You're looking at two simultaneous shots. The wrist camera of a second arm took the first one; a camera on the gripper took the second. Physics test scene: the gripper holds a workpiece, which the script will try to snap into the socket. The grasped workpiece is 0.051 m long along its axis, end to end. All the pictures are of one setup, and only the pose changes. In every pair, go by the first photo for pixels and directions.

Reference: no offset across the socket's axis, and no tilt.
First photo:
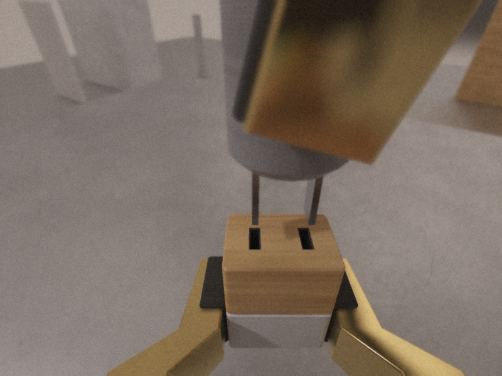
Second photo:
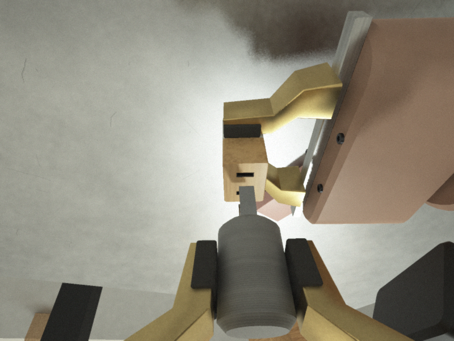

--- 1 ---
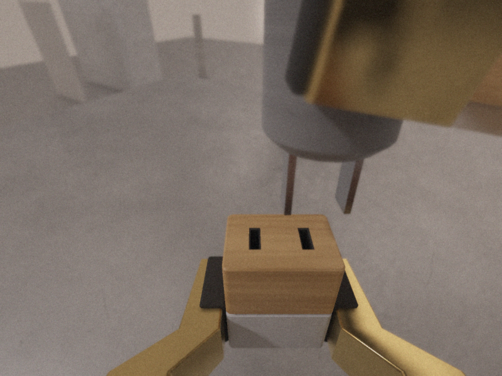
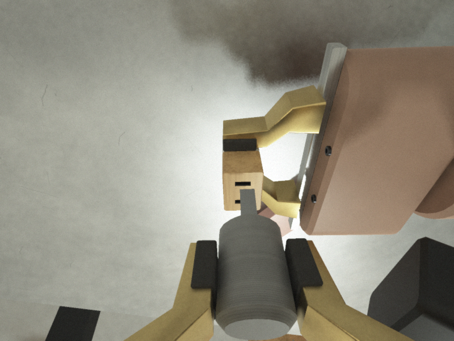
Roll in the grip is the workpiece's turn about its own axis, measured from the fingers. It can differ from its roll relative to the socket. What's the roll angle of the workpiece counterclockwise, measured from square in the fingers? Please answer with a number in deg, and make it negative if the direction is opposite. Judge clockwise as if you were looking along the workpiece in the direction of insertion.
2
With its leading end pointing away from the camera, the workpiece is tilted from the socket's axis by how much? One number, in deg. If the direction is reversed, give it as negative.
-1
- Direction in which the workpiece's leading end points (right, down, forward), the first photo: [0.00, 0.85, 0.53]

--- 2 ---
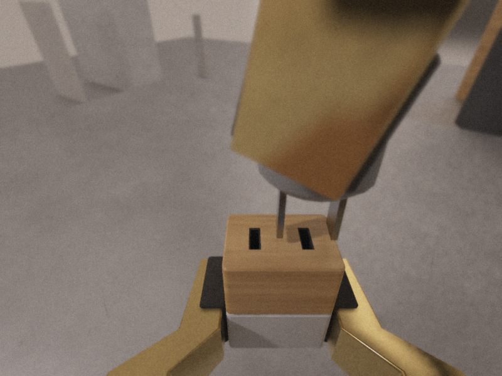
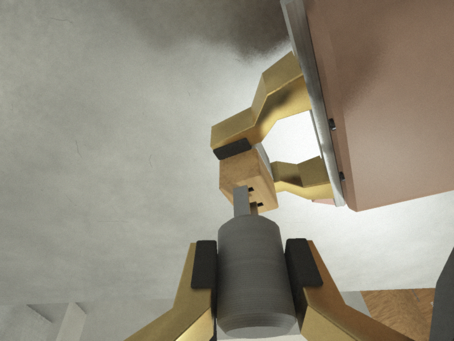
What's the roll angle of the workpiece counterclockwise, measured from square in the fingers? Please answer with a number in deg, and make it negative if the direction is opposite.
22
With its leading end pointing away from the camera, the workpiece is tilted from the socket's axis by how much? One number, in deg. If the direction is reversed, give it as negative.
0
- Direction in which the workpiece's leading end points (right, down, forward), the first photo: [0.00, 0.84, 0.55]

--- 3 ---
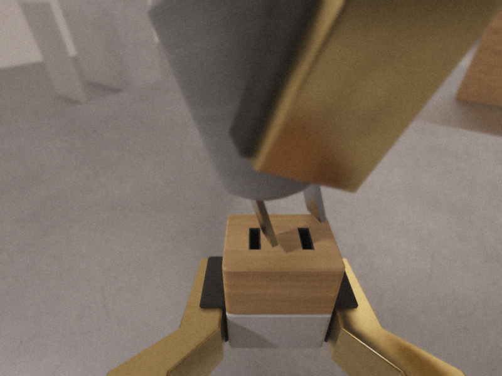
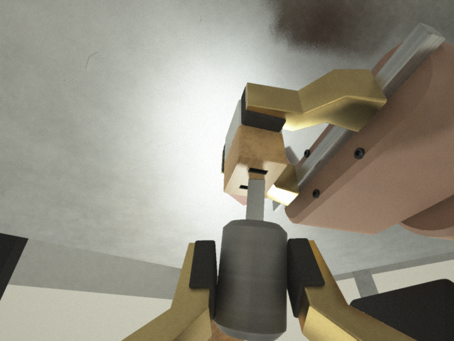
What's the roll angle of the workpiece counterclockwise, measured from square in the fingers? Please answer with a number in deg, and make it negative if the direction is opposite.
7
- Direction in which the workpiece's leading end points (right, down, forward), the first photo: [0.29, 0.80, 0.52]

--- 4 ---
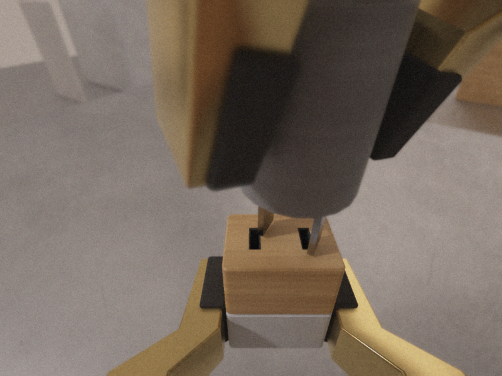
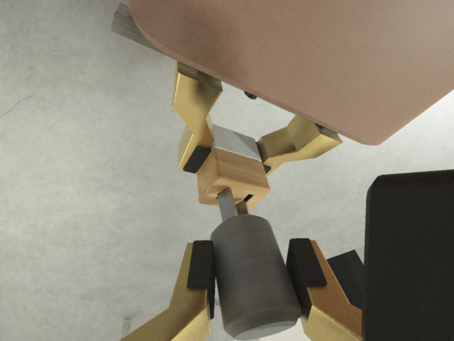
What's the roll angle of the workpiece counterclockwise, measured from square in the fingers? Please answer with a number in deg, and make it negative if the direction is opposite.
32
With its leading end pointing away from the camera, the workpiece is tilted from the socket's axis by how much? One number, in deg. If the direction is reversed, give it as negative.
5
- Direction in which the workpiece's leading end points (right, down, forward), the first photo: [0.00, 0.78, 0.62]
